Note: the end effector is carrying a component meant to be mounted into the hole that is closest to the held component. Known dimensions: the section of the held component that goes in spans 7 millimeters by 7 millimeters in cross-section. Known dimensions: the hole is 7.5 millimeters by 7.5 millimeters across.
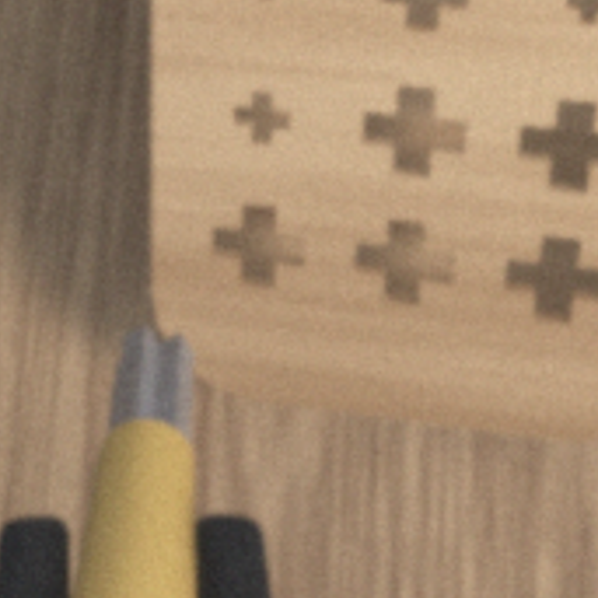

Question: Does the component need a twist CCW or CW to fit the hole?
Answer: It needs a 31.9° twist CW.
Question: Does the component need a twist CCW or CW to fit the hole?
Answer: It needs a 31.9° twist CW.
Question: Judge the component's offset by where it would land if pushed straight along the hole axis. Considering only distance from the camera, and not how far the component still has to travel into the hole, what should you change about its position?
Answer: Move it farther from the camera
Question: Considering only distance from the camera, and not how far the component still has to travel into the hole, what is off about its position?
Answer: It is too close to the camera
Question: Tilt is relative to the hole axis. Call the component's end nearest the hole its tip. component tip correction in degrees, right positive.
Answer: 7.2
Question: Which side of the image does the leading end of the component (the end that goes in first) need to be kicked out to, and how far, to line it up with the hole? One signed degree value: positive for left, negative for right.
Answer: -7.2°
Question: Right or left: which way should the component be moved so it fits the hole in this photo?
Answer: right
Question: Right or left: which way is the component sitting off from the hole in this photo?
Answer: left
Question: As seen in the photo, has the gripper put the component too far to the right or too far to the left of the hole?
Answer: It has put it too far to the left.
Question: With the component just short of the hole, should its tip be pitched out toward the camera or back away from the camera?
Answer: Out toward the camera
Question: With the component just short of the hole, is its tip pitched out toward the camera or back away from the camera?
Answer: Back away from the camera
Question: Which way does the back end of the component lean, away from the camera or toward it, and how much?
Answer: Toward the camera, 6.8 degrees.
